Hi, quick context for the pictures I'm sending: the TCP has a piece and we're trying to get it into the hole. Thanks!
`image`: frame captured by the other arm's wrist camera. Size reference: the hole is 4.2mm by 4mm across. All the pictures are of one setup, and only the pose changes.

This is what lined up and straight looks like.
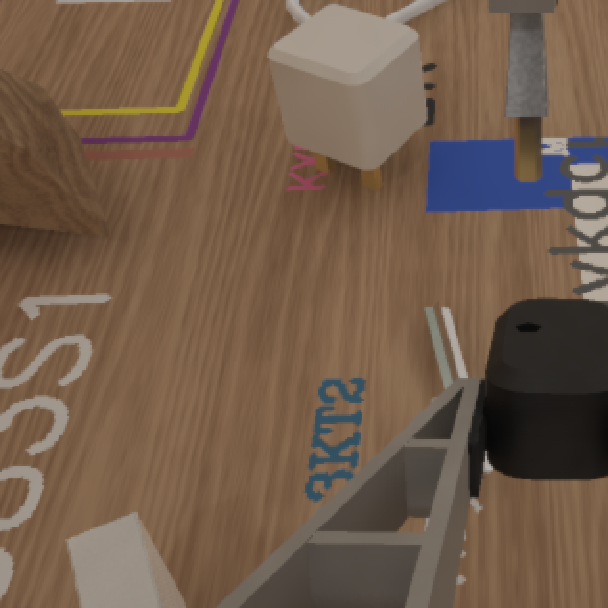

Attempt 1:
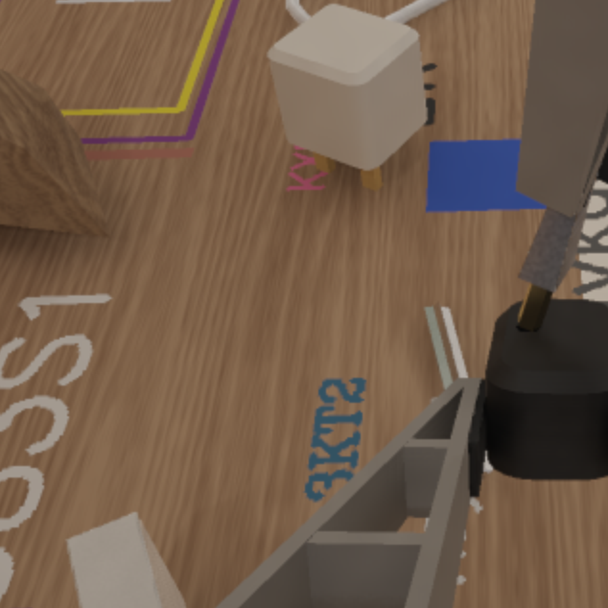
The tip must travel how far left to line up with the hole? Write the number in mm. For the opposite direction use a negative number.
0

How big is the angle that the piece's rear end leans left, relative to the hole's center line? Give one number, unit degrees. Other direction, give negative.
-16

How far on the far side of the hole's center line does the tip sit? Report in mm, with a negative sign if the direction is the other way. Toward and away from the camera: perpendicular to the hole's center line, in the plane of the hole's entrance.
-1

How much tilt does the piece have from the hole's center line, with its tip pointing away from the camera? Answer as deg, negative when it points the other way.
12
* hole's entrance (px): (528, 327)
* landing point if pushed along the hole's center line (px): (528, 330)

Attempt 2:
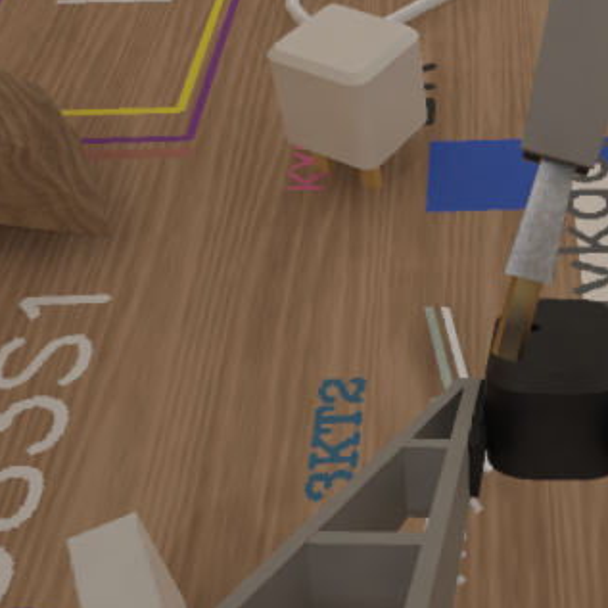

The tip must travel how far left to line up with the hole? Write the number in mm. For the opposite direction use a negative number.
-3

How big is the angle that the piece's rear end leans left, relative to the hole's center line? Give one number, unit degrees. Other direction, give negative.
-15

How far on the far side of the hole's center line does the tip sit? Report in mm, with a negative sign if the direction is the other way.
-31

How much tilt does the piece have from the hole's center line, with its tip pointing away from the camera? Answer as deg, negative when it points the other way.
-16
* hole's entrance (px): (528, 327)
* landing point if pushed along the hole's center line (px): (507, 420)

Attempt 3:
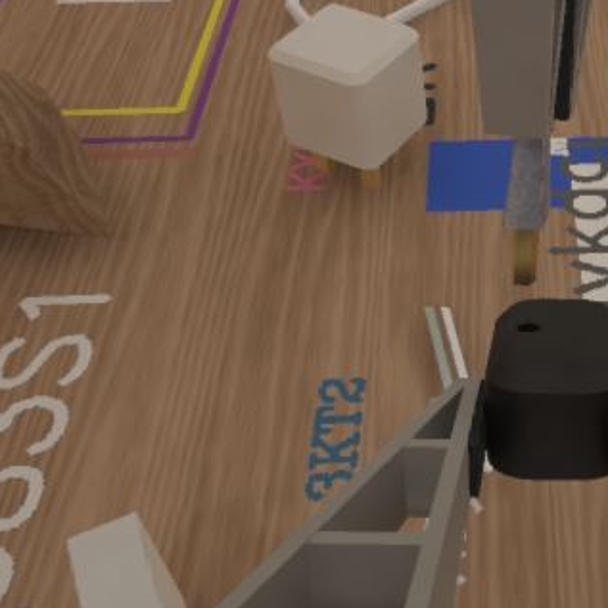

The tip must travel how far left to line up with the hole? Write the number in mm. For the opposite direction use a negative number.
-1

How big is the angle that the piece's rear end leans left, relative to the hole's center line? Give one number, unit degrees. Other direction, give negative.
-4

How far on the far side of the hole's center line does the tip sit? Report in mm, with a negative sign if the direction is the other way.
1

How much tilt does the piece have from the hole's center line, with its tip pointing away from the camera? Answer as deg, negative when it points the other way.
1
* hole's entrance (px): (528, 327)
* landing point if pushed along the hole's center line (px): (522, 326)

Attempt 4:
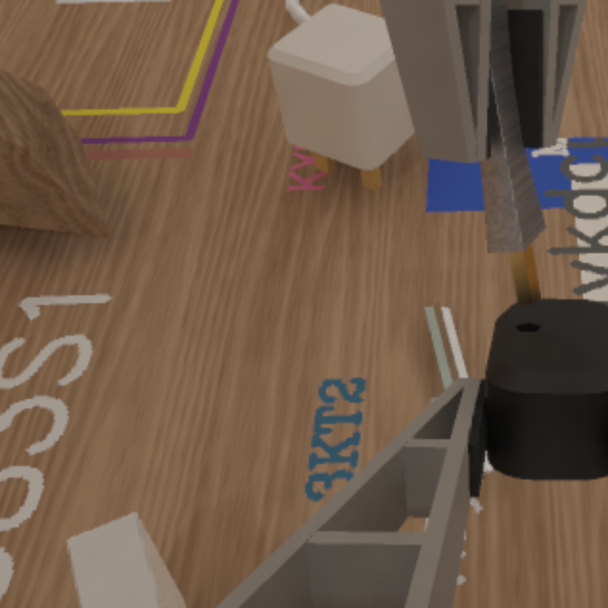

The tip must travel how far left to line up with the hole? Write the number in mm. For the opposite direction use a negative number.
0

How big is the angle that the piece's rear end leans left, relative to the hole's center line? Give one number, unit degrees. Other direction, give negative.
9

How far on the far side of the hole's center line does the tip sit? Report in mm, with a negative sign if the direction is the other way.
4

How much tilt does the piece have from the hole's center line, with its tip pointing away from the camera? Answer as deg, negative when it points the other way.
1
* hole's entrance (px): (528, 327)
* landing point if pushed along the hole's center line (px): (528, 318)

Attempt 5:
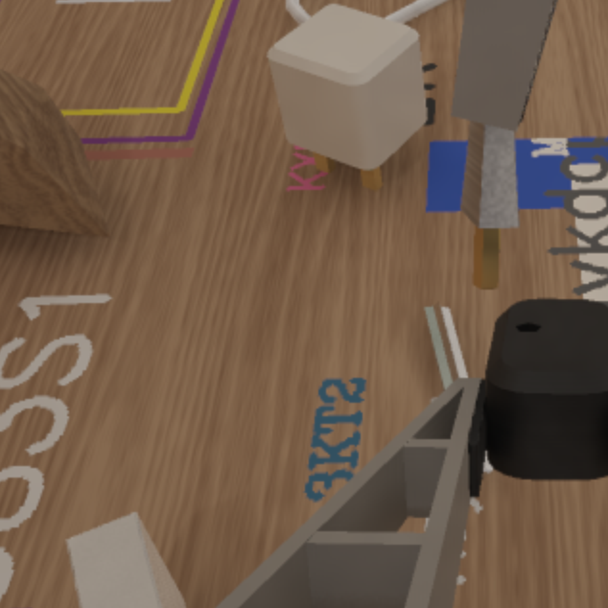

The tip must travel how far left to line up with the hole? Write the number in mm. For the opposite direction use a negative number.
-6

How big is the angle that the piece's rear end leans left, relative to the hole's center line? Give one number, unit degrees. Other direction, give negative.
-2

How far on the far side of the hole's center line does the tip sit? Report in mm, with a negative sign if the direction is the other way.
-6

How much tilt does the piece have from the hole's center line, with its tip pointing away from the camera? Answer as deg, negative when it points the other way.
-2
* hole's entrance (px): (528, 327)
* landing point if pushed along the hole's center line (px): (488, 344)

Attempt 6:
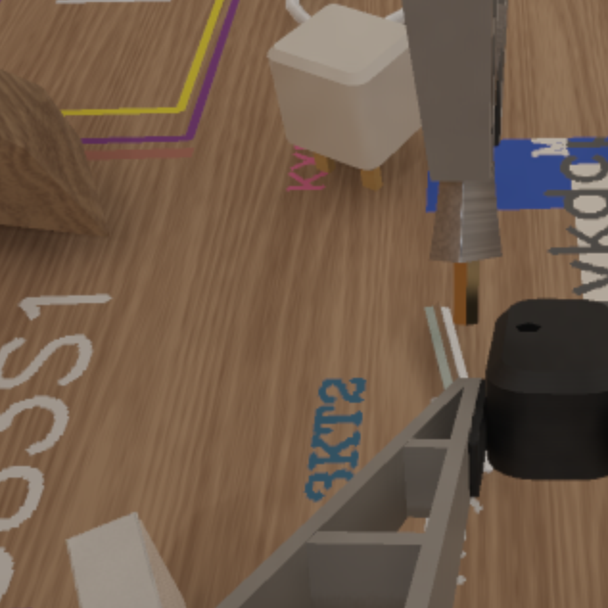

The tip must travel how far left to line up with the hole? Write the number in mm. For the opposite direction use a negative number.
-10

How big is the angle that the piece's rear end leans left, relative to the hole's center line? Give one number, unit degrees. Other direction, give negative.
-2

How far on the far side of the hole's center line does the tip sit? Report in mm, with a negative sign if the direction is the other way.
1

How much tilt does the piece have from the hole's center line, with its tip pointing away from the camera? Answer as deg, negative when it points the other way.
-11
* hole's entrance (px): (528, 327)
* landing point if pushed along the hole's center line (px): (465, 326)

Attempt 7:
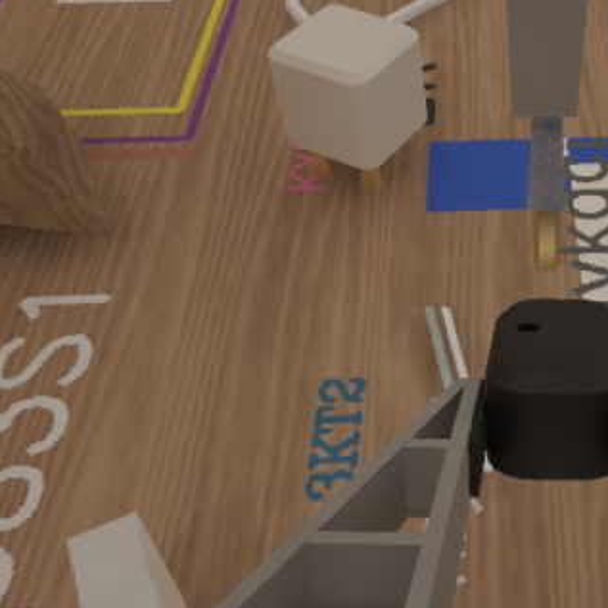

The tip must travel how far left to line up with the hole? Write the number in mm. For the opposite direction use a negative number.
3

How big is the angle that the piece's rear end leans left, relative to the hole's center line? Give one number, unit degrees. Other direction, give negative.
0

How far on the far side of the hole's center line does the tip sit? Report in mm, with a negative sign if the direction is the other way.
0

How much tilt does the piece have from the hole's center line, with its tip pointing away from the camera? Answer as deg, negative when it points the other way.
0
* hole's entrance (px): (528, 327)
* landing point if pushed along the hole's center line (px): (546, 328)
